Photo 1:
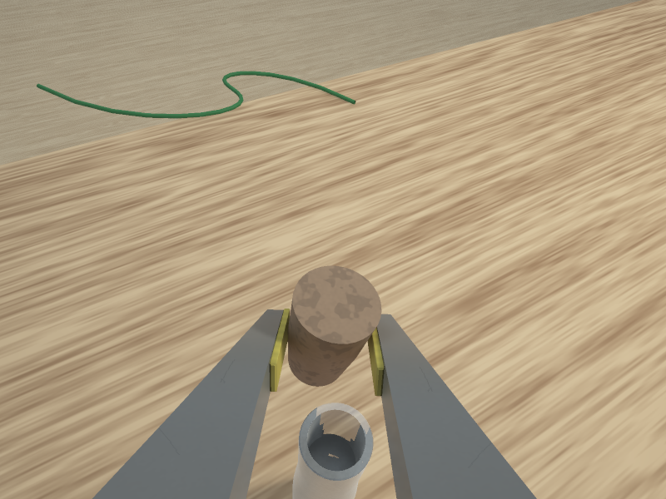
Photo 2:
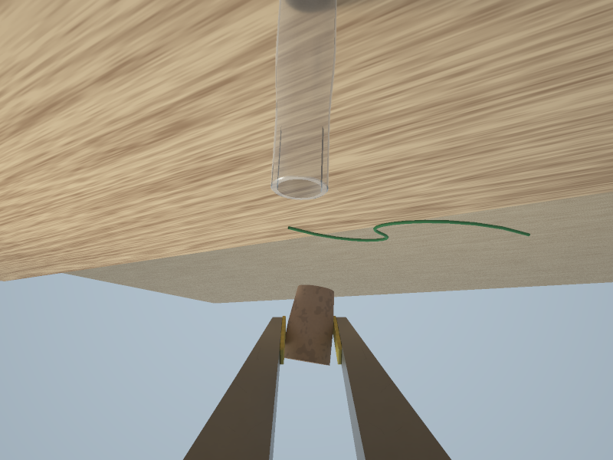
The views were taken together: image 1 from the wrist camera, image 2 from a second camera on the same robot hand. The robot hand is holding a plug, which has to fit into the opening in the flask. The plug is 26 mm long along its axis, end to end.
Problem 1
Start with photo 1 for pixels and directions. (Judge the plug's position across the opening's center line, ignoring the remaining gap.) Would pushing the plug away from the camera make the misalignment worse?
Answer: Yes

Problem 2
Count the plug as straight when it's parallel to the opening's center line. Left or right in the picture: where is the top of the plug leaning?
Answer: Right

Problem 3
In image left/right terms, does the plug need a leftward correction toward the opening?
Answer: No
